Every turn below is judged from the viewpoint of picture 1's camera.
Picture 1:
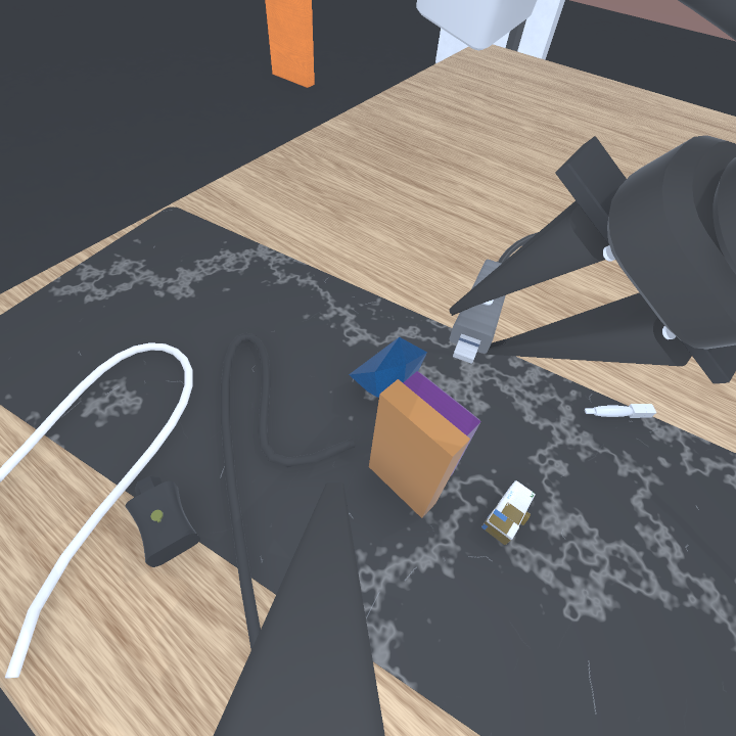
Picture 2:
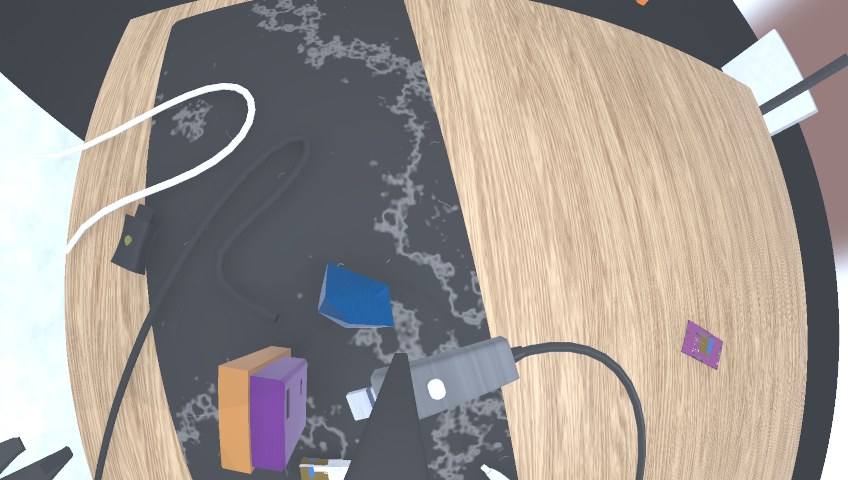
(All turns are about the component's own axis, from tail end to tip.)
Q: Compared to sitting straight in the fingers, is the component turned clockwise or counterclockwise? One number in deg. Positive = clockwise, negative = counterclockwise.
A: -30
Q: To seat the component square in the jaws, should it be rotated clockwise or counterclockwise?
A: clockwise
